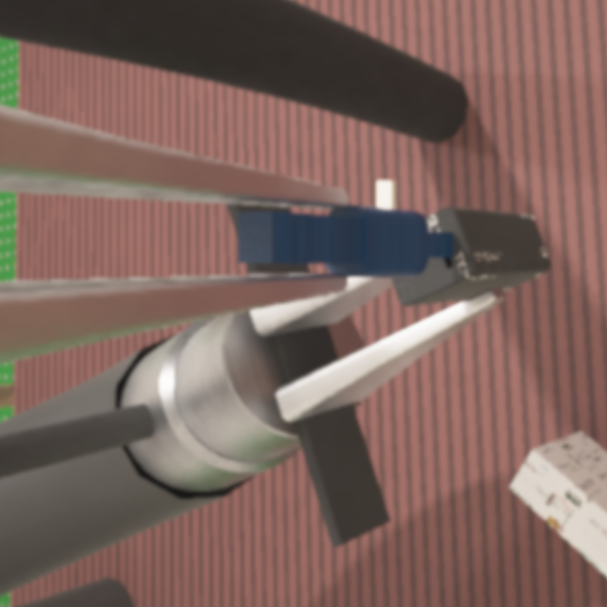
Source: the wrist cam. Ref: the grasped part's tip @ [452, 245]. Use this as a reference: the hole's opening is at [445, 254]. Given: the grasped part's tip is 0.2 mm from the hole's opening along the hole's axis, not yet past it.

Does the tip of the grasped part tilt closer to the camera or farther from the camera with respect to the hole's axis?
closer
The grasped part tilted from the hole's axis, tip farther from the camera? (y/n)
no
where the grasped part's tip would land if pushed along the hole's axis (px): [452, 245]
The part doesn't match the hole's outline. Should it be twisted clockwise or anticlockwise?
anticlockwise
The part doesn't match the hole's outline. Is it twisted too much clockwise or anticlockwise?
clockwise
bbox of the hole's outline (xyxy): [438, 240, 452, 268]
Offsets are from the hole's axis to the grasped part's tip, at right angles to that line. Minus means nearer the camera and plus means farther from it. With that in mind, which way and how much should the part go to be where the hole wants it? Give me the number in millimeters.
+2.1 mm
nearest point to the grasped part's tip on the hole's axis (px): [444, 254]
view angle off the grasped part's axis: 35°
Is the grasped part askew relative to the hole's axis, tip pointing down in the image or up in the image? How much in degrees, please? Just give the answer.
down, 1°
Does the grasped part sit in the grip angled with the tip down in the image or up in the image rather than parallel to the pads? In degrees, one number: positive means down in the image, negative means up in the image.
1
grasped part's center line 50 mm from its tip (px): [300, 239]
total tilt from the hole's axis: 2°
